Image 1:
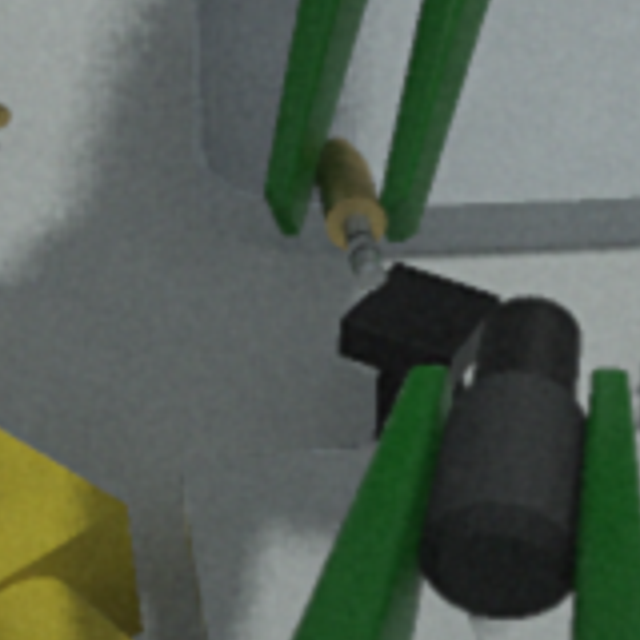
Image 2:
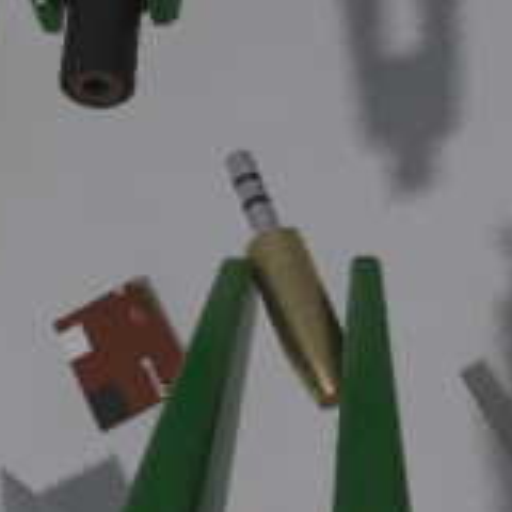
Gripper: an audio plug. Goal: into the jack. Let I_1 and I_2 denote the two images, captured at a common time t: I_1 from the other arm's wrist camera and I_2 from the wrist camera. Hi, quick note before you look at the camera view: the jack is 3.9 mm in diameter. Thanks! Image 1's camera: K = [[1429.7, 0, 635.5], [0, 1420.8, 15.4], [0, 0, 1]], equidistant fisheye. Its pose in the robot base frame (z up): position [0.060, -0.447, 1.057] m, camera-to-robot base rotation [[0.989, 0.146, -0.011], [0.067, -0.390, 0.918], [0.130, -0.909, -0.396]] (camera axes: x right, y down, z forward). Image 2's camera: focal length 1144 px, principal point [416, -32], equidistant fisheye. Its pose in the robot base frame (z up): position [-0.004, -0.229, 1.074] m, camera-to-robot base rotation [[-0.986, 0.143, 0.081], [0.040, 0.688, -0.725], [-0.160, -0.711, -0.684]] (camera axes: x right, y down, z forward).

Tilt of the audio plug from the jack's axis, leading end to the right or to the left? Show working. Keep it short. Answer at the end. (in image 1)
Leading end at [370, 279]
30 mm back along its center line: [341, 170]
If it were straight, that would be at [411, 165]
The difference has a component of 66.5 px to the left
At about 7.59 px/mm, that's 66.5 / 7.59 = 8.8 mm
Its rear end leans asin(8.8 / 30) = 17° that way, so its leading end points to the right
Answer: right
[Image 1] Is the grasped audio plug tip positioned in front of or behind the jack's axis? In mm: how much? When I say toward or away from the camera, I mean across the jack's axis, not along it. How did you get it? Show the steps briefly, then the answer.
Image 1: leading end at [370, 279], jack at [531, 336]
Image 2: leading end at [237, 155], jack at [96, 87]
Let g be the gap along the axis, d the offset away from image 1's camera, and s the offset to the right in image 1
s ≈ -18.3 mm
In image 1 it looks 3.5 mm out along the axis: 0.54 g - 0.84 d - 0.1 s = 3.5
In image 2 it looks 6.7 mm out along the axis: 0.8 g + 0.51 d + 0.32 s = 6.7
Solving: g = 12.0 mm, d = 5.7 mm
Answer: behind, 5.7 mm
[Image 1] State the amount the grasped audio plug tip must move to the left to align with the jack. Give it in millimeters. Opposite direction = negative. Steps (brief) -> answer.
Leading end at [370, 279], jack at [531, 336]
Gap along the axis ≈ 12.2 mm
Pushed straight in, it lands at [350, 336]
Its miss has a component of 176.1 px to the left
Scale that way ≈ 9.62 px/mm
Offset = 176.1 / 9.62 = 18.3 mm
Answer: -18.3
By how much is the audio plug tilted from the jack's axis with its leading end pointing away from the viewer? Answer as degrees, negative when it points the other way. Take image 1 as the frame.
-5
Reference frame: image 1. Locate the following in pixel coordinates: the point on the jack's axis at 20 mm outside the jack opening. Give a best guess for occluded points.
[545, 244]
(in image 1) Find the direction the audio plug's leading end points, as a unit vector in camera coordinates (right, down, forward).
[0.29, 0.31, -0.90]
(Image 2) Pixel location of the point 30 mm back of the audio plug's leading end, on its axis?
[320, 357]
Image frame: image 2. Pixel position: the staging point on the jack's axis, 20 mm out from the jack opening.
[85, 215]
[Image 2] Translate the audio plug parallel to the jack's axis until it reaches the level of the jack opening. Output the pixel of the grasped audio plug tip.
[237, 79]
